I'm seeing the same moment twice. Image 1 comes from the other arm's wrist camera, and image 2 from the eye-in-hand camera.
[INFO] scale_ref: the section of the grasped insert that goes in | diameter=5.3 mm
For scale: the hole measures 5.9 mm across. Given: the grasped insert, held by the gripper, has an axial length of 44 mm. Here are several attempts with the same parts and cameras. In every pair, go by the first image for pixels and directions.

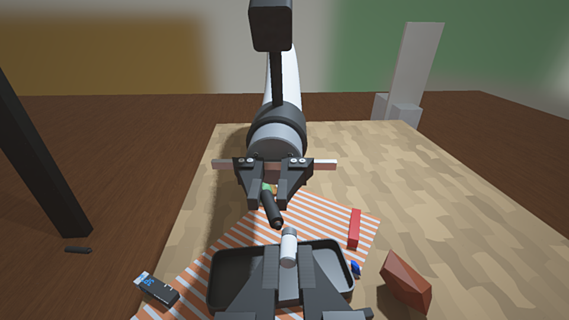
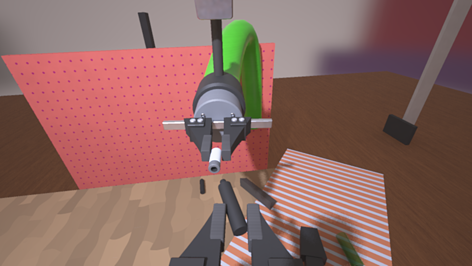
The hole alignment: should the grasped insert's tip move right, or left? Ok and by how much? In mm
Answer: 7.2 mm right
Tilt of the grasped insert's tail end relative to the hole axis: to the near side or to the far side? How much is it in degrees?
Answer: 5° to the far side
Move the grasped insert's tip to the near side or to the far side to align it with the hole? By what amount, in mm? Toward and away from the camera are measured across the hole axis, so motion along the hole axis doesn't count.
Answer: 5.5 mm to the near side
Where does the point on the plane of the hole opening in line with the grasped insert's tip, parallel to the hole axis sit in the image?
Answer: (277, 237)
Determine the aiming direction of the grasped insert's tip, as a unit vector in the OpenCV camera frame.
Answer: [0.28, 0.40, -0.87]

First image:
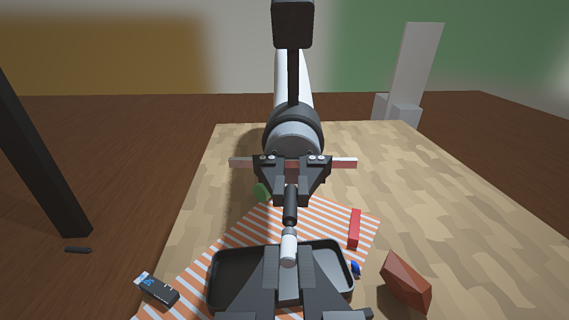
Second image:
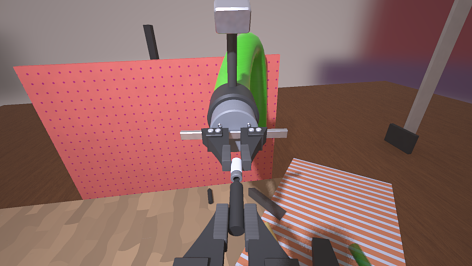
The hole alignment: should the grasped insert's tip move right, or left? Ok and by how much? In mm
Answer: 0.1 mm right
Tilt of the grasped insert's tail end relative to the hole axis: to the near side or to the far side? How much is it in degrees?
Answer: 0°
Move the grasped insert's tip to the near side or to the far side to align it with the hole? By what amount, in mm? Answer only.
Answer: 0.2 mm to the far side
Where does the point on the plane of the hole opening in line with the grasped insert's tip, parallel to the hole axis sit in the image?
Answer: (289, 231)
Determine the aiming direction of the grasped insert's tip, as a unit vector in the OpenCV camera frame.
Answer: [-0.05, 0.47, -0.88]

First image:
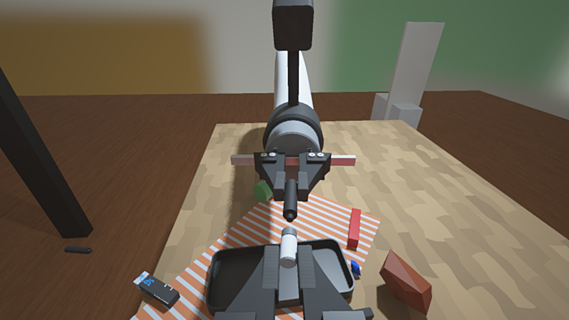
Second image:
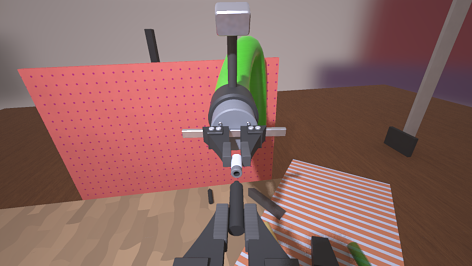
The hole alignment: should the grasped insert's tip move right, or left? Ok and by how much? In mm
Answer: 0.0 mm
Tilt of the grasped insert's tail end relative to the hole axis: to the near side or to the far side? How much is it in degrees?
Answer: 0°
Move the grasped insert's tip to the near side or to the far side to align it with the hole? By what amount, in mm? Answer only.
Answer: 0.0 mm
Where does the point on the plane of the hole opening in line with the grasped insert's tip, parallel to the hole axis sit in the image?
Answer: (289, 231)
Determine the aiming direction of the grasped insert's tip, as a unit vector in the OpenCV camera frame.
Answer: [-0.05, 0.48, -0.88]

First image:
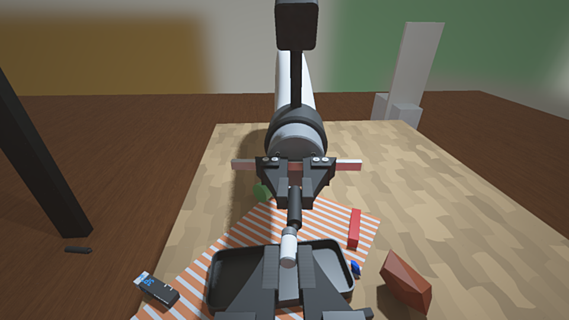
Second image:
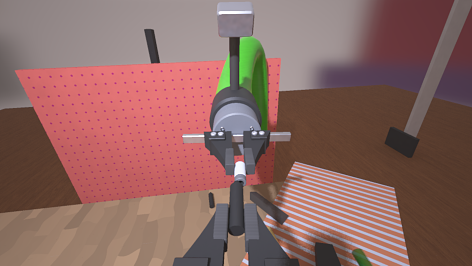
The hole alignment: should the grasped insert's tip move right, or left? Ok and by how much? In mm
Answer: 3.2 mm left
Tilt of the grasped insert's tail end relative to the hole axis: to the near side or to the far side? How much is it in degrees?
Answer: 0°
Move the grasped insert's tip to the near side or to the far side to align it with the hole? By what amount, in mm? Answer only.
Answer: 0.9 mm to the far side
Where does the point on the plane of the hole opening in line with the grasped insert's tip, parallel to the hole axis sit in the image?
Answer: (294, 231)
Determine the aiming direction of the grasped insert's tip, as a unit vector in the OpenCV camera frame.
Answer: [-0.05, 0.48, -0.88]
